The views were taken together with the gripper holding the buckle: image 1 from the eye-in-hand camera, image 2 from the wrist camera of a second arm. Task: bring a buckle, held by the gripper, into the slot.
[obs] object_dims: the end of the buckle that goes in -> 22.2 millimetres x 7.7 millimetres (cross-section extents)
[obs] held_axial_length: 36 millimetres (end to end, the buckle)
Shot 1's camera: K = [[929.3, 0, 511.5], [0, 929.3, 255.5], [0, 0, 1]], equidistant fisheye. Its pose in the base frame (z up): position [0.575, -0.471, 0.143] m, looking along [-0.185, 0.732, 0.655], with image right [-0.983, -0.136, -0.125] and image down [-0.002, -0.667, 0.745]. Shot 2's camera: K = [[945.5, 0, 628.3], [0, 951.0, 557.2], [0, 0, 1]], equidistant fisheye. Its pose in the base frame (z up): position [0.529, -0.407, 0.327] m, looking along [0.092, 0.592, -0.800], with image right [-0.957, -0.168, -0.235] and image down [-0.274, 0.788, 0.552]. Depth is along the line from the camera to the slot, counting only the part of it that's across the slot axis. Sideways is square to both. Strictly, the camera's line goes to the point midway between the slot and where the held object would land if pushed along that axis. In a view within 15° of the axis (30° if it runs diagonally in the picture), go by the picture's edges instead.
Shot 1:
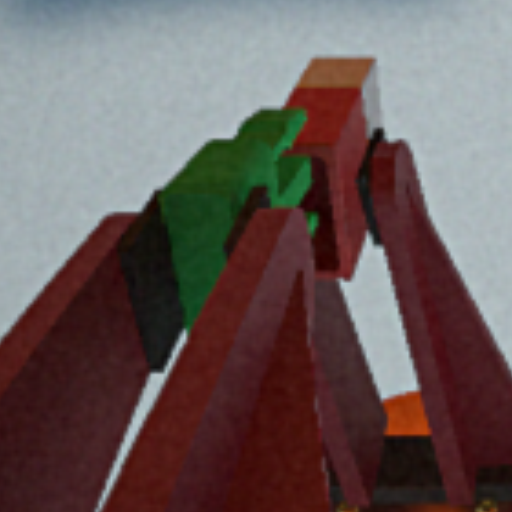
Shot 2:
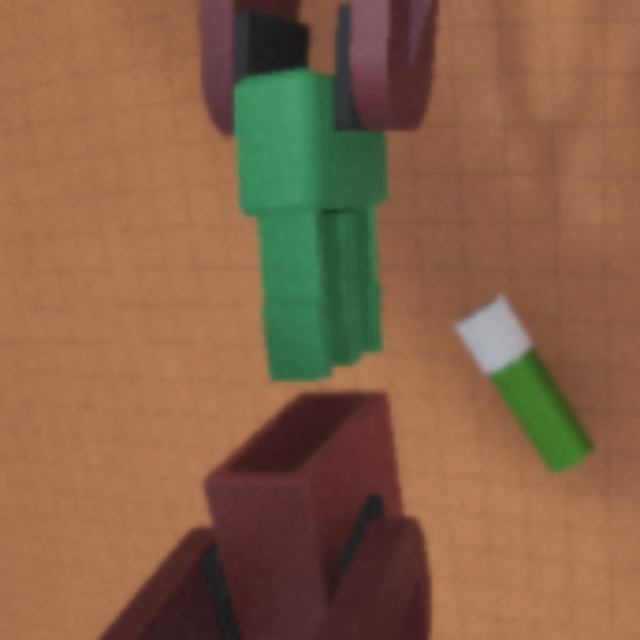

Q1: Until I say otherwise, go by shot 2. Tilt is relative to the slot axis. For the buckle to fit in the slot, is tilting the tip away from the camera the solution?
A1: Yes

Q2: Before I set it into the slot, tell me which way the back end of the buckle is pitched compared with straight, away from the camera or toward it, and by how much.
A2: Away from the camera by 7°

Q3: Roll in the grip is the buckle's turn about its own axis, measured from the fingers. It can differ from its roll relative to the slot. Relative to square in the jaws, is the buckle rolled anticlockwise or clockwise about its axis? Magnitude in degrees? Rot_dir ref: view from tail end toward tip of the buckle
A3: 0 deg

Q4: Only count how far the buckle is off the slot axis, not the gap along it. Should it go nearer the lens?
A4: Yes

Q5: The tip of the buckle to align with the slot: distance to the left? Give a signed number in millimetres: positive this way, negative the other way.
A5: 4.7

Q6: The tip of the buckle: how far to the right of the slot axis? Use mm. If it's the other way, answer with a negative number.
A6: 4.7

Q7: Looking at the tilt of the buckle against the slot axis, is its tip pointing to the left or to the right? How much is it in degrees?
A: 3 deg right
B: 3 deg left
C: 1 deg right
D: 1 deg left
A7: B

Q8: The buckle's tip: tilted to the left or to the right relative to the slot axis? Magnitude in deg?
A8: Left, 3 deg

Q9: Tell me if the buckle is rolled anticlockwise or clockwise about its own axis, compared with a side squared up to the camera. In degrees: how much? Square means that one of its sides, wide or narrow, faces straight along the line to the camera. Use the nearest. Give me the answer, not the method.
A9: Clockwise, 24 deg

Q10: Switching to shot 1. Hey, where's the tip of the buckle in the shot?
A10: [287, 167]

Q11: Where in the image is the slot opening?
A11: [307, 215]

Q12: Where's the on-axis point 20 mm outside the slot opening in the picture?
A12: [276, 289]

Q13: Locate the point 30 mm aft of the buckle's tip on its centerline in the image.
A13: [224, 258]

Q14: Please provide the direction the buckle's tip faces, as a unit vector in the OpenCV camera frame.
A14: [0.07, -0.48, 0.88]

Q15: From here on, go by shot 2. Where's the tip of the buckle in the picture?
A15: [329, 365]

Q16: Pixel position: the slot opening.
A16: [301, 430]

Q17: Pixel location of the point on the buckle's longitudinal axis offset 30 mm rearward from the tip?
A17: [315, 128]

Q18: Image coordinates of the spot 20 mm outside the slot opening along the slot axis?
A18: [276, 264]

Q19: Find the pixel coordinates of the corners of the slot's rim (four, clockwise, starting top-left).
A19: [221, 473], [306, 396], [370, 395], [295, 473]

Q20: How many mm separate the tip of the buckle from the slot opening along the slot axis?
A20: 4.1 mm

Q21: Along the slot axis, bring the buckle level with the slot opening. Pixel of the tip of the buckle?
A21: [334, 395]

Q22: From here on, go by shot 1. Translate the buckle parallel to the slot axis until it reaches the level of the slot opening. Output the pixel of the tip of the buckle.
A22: [294, 154]

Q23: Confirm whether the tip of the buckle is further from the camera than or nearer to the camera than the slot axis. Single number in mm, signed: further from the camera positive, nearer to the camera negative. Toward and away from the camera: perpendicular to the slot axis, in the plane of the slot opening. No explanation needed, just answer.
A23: -10.2

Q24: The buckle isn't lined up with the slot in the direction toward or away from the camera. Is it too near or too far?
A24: Too near
